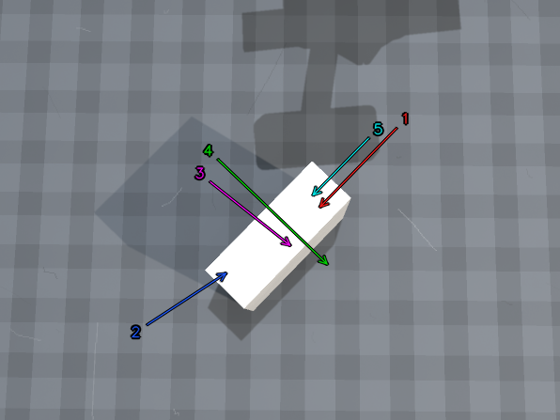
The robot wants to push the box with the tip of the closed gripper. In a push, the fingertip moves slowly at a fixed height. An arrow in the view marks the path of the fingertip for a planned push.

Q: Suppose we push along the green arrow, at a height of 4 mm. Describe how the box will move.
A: It slides, and turns clockwise by about 55° (seen from above).
